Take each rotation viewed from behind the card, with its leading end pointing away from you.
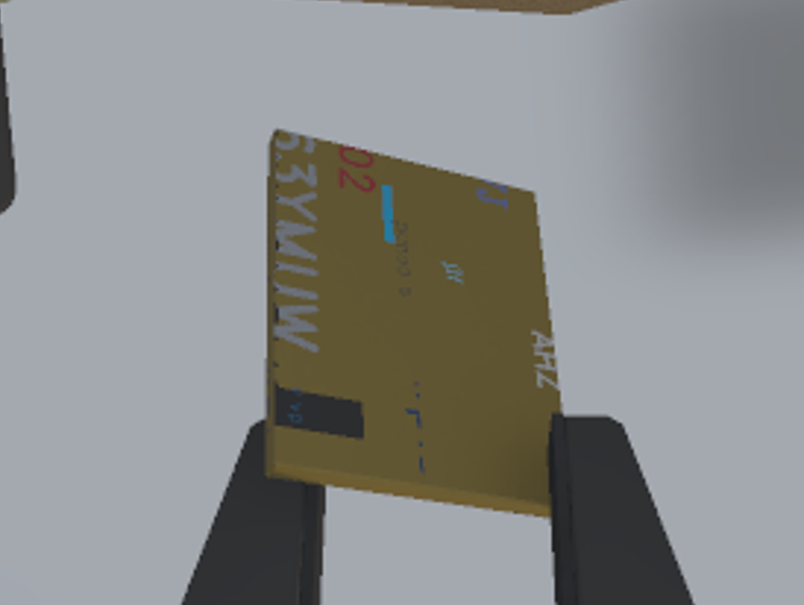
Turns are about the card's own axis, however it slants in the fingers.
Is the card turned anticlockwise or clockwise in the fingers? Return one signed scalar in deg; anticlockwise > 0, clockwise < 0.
-23.3
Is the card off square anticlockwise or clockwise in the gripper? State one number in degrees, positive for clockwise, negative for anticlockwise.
23.3
